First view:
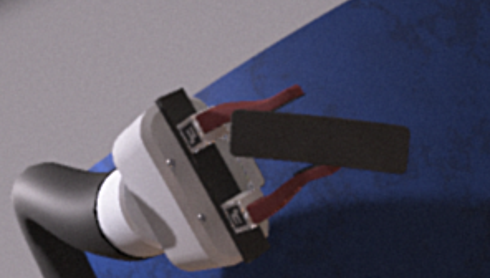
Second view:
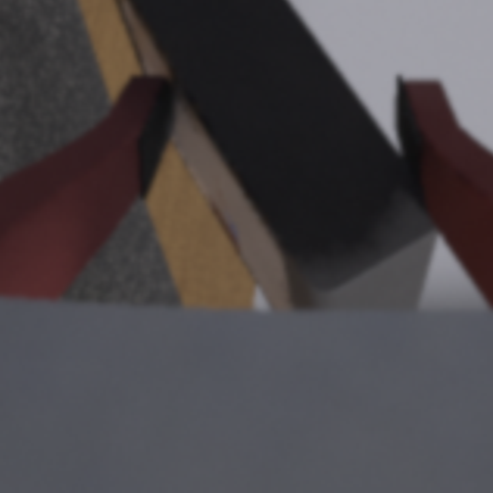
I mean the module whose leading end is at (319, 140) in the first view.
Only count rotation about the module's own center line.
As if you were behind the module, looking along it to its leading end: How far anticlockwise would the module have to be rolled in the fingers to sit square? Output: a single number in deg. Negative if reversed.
-31.9
